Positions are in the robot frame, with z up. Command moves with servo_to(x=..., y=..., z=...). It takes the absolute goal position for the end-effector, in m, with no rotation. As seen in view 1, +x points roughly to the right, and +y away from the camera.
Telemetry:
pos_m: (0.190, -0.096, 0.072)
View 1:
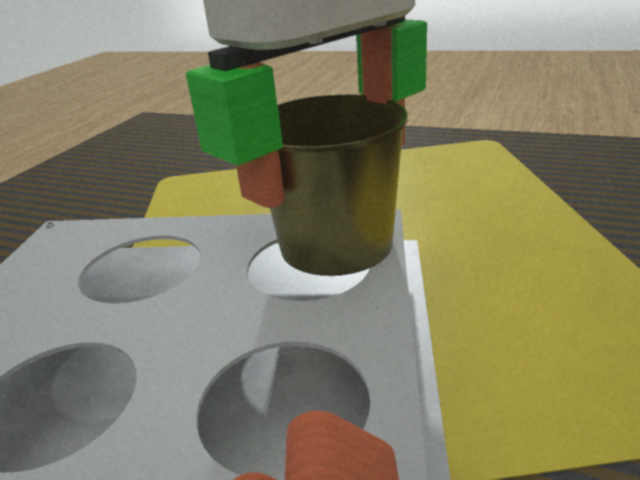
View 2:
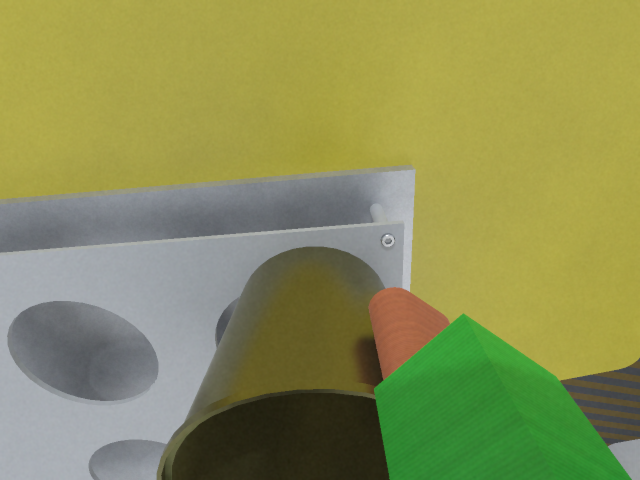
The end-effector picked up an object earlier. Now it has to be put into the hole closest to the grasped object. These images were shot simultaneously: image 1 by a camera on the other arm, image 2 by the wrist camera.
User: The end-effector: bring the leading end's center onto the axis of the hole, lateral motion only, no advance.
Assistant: servo_to(x=0.175, y=-0.109, z=0.072)
